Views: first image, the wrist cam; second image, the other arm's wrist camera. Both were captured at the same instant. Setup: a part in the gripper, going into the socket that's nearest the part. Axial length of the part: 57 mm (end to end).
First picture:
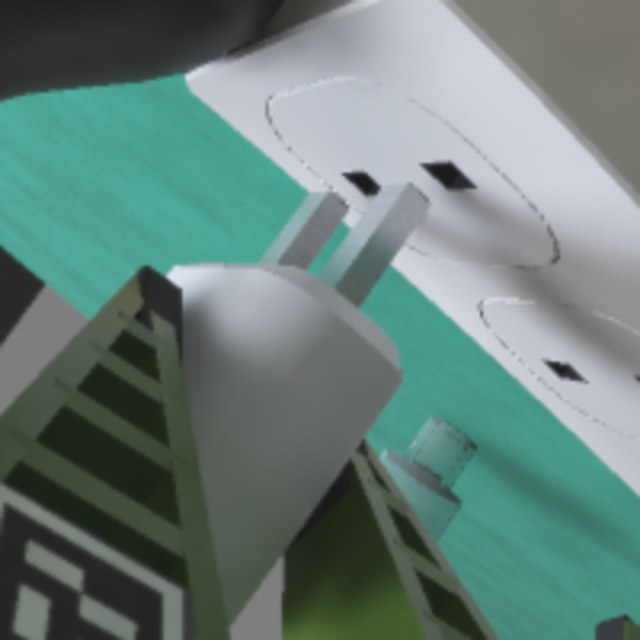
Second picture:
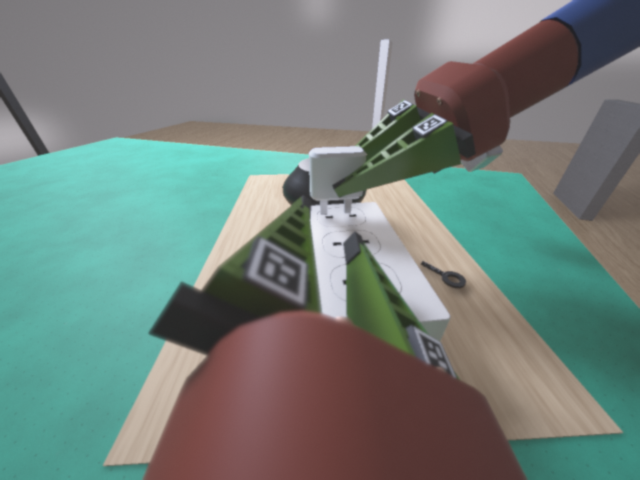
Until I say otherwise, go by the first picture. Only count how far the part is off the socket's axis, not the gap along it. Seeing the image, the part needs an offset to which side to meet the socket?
The right
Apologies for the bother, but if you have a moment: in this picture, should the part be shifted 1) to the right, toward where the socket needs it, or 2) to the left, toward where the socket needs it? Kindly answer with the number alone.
1
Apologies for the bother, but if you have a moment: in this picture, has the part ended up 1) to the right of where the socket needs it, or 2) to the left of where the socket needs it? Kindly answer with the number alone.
2
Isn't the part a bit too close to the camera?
No
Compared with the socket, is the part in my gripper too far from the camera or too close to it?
It's too far from the camera.
